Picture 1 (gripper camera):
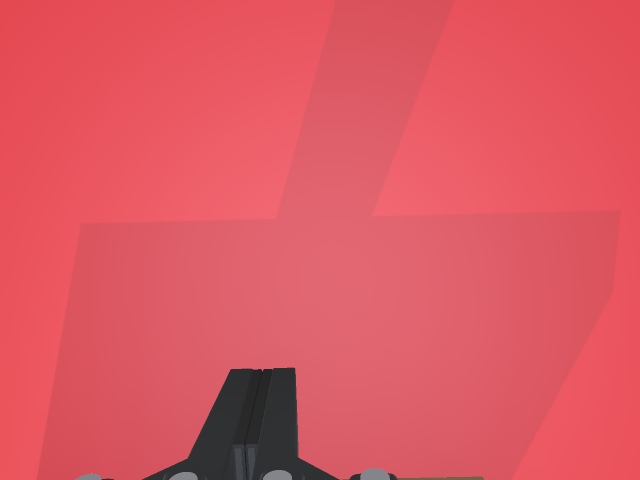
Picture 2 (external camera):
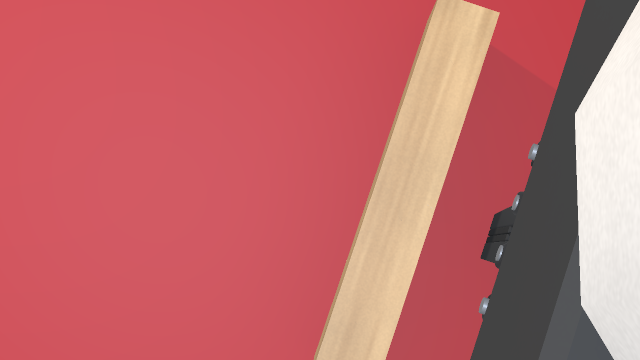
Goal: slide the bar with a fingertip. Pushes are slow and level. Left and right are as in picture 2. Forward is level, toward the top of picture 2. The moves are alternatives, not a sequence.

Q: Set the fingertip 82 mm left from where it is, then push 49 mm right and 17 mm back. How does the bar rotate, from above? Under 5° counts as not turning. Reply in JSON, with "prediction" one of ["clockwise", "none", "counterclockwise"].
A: {"prediction": "counterclockwise"}

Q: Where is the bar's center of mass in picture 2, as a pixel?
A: [403, 191]

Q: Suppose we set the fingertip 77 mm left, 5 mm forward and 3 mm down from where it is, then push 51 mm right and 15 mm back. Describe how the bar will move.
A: It slides, and turns counterclockwise by about 30° (seen from above).

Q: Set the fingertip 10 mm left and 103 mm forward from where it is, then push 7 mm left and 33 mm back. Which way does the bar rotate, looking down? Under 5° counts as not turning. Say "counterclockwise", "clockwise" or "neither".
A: neither

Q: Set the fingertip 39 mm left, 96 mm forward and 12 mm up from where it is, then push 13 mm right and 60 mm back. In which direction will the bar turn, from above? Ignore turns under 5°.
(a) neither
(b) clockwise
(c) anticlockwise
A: b

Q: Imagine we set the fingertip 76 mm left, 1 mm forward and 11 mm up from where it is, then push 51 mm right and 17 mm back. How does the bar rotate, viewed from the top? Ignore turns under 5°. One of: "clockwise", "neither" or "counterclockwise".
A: counterclockwise
